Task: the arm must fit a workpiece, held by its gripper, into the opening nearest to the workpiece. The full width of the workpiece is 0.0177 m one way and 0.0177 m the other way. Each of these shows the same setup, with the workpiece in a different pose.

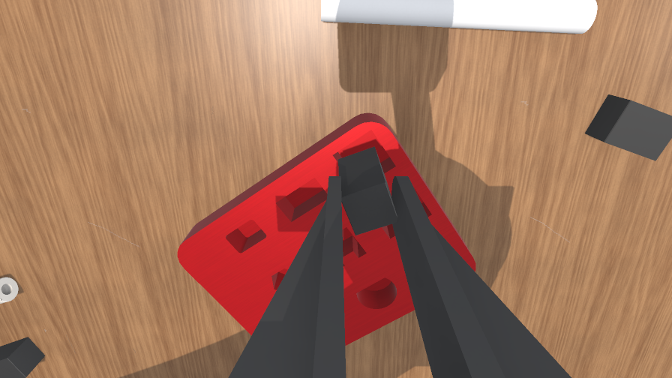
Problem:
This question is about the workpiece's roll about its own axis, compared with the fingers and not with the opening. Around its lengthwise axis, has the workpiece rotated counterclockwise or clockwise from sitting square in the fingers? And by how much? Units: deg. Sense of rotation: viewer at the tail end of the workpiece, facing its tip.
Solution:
20° counterclockwise

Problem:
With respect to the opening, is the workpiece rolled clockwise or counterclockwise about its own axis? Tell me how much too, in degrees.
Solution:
14° clockwise
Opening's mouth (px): (364, 160)
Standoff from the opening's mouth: 4.8 mm

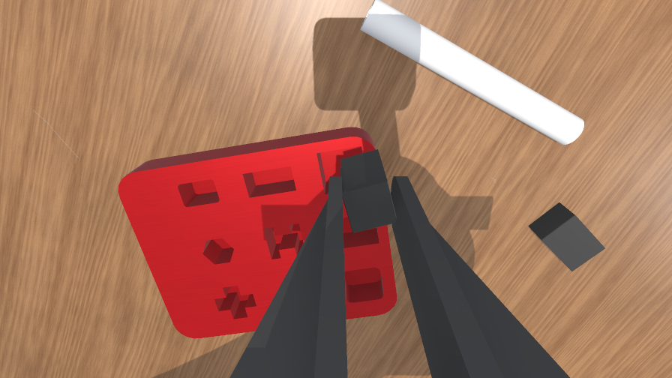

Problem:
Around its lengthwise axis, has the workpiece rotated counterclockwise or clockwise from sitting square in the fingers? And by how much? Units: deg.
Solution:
16° counterclockwise

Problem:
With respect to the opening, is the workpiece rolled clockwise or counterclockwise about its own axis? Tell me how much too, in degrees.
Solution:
6° counterclockwise
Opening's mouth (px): (342, 170)
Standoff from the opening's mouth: 7.4 mm

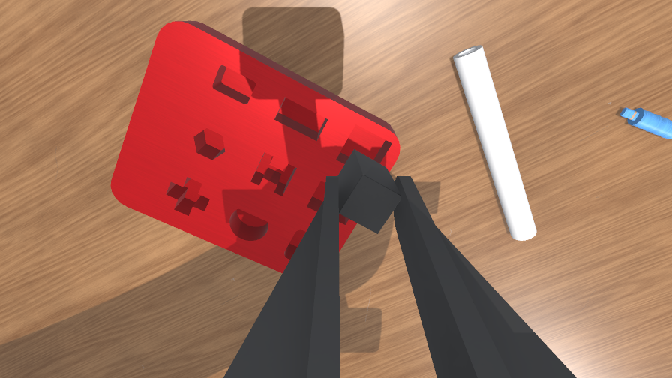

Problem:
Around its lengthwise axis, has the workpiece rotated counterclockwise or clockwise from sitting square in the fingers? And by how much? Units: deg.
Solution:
30° clockwise

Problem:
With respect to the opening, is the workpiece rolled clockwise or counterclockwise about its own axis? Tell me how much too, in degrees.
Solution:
3° clockwise
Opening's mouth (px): (363, 151)
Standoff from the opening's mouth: 25.5 mm

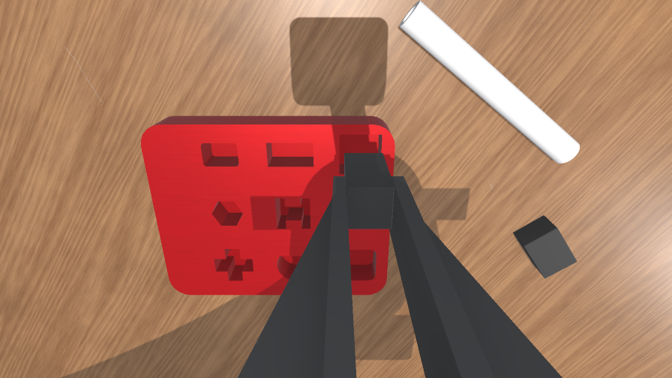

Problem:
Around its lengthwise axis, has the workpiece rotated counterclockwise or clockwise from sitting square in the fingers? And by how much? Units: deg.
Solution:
0°

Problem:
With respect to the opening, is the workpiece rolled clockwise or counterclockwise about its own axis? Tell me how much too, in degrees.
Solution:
0°
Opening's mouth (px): (360, 155)
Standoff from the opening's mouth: 22.9 mm

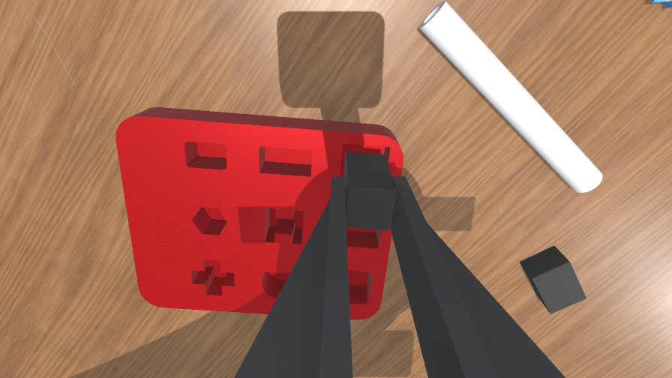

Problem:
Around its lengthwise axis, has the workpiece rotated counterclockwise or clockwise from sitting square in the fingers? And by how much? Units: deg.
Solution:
5° clockwise

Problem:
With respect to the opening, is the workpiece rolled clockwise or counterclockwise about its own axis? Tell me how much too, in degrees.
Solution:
0°
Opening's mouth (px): (364, 167)
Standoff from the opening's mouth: 0.2 mm
